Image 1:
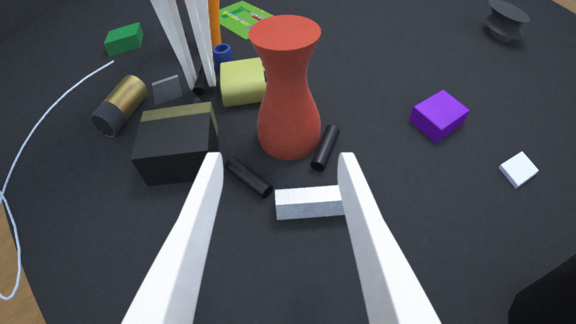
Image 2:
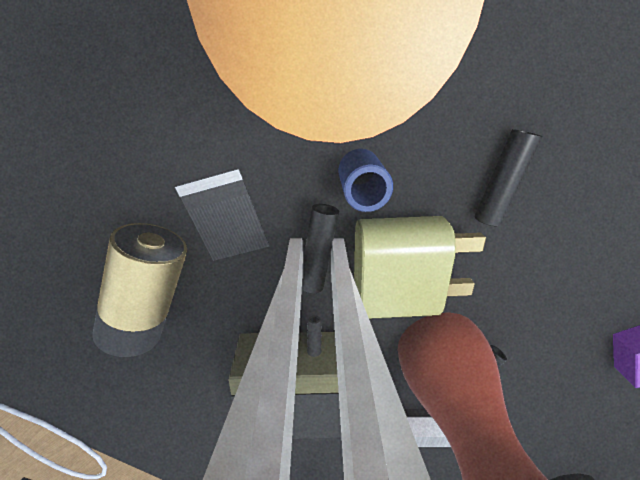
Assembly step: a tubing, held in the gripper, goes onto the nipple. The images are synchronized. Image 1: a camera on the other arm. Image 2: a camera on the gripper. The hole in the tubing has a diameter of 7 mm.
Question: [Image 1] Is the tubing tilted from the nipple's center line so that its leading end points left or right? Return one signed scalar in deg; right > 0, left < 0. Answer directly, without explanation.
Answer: -8
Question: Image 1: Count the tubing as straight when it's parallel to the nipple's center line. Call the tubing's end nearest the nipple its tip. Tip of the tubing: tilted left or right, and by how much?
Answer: Left by 8°
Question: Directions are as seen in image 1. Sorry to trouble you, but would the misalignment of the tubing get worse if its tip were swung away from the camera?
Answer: Yes
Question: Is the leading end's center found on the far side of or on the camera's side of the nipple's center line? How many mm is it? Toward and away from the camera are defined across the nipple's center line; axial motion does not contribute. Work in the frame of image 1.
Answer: far side, 3.8 mm
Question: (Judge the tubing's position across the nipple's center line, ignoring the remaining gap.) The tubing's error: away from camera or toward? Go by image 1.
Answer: Away from the camera.
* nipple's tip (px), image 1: (197, 100)
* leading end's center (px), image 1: (198, 91)
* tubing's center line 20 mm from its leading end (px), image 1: (203, 76)
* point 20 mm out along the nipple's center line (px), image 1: (199, 83)
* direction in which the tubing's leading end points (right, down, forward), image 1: [-0.04, 0.79, -0.61]
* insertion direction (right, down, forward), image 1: [0.11, 0.79, -0.61]
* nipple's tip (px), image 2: (314, 319)
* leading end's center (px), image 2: (311, 286)
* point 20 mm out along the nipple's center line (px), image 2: (314, 281)
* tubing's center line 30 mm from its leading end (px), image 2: (323, 221)
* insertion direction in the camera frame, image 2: [-0.02, 0.87, 0.49]
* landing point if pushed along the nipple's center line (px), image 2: (311, 313)
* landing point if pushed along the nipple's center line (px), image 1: (196, 103)
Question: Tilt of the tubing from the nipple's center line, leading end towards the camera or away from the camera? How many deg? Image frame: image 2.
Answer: 0°
